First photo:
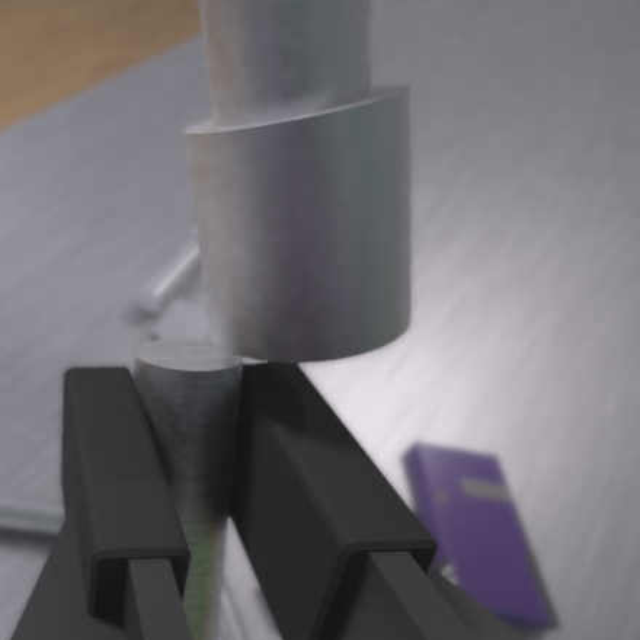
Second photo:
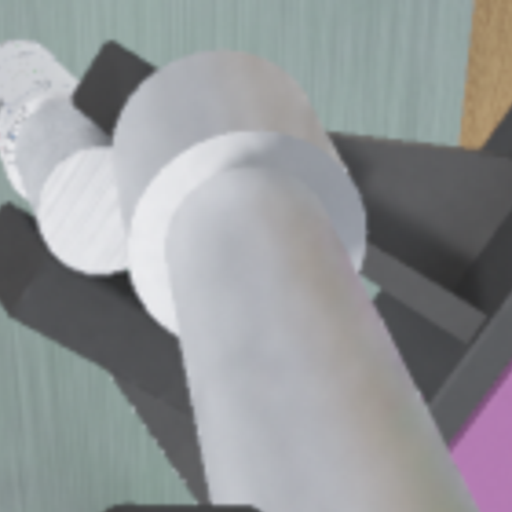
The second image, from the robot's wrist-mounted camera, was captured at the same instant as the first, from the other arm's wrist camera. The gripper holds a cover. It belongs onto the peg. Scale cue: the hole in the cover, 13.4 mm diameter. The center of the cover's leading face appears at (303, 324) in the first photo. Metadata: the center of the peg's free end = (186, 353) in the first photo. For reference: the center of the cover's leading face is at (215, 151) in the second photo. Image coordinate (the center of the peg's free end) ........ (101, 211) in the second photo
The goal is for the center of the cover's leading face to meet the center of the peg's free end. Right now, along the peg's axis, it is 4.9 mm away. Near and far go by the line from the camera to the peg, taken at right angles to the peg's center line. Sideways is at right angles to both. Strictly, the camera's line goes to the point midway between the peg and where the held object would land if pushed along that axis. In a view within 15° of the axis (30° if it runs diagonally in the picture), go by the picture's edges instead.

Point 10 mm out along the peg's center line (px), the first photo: (191, 273)
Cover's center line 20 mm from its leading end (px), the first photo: (291, 145)
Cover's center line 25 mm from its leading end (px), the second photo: (249, 251)
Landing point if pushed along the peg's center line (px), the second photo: (206, 144)
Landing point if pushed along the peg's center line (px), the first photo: (298, 365)
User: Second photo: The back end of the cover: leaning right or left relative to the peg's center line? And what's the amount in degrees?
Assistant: 3 degrees left
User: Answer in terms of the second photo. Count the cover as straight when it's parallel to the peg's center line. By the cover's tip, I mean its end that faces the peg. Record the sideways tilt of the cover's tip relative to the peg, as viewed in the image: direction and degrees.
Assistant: Right, 3°
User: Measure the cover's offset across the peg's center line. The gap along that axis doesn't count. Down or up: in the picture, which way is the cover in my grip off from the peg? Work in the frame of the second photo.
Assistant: up
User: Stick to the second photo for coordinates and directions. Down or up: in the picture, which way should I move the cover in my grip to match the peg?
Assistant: down
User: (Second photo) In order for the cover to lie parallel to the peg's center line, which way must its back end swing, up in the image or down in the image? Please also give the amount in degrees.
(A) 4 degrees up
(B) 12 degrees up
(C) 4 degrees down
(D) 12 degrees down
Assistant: B
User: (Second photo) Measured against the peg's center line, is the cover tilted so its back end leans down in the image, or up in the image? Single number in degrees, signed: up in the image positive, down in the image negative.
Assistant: -12
